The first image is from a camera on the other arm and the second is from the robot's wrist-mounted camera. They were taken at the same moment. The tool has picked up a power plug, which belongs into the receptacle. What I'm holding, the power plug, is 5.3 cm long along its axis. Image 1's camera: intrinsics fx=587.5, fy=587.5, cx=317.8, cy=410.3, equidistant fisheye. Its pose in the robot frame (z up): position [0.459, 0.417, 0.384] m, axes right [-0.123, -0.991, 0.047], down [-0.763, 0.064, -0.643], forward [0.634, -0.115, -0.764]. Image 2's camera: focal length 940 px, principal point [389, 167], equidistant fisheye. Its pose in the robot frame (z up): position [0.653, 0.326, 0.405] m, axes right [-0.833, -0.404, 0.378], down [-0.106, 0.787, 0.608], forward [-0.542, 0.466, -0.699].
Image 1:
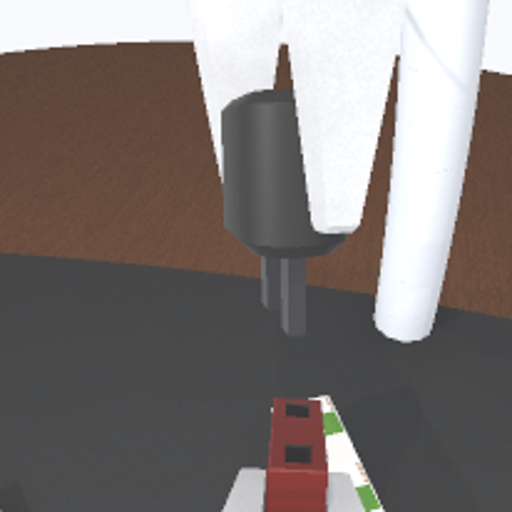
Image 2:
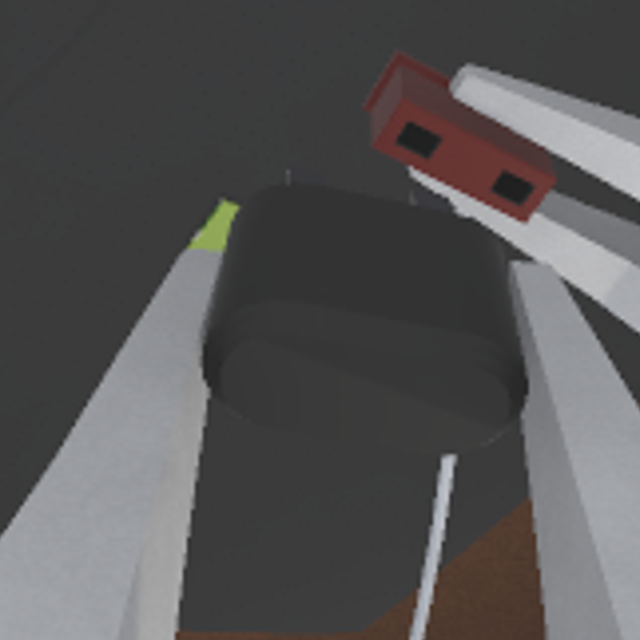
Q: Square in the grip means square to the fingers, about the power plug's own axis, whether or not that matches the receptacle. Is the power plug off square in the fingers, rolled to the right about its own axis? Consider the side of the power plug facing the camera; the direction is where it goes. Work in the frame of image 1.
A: No

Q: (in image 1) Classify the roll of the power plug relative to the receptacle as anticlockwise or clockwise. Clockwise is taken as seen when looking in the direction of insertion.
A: Anticlockwise

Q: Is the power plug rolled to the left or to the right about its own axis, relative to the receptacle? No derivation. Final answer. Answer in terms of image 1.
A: Right

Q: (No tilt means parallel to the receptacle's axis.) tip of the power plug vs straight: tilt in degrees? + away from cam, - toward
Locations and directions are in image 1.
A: +2°

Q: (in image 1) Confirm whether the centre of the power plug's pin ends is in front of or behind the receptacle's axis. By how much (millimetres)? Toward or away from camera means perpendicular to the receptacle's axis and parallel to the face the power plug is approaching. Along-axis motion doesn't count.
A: 19.5 mm behind

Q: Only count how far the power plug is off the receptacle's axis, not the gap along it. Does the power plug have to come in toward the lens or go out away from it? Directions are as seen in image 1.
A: in

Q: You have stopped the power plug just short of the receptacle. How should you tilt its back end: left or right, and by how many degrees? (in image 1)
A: Right, 4°

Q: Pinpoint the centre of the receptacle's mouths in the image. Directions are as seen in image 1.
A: [298, 430]

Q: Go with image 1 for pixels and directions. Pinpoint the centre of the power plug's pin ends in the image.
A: [282, 319]

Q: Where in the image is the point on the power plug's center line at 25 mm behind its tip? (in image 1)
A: [281, 216]

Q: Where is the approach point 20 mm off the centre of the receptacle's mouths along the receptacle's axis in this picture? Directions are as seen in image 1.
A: [303, 344]

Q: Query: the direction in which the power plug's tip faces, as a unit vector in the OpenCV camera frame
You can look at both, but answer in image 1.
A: [-0.01, 0.90, 0.45]

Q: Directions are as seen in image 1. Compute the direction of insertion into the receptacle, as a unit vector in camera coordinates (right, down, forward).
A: [-0.07, 0.91, 0.41]

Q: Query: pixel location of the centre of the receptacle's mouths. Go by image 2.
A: [466, 164]

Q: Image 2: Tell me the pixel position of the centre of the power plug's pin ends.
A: [367, 187]

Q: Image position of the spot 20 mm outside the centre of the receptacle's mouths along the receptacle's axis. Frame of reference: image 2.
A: [476, 213]

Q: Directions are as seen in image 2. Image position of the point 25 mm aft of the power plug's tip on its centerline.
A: [367, 271]

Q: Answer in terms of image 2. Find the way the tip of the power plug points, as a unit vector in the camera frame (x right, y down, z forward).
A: [-0.02, -0.51, 0.86]

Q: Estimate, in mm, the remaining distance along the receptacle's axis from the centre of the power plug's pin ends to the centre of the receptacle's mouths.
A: 20.0 mm

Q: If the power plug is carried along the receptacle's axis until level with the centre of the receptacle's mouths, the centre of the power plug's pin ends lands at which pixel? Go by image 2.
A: [368, 140]

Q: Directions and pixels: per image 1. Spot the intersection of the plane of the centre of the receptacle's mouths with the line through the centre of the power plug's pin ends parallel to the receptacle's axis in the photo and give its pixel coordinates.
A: [278, 395]

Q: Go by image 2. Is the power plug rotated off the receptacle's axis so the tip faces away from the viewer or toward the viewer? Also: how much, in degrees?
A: 4° toward

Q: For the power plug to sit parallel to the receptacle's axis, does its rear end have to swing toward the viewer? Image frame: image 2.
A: Yes
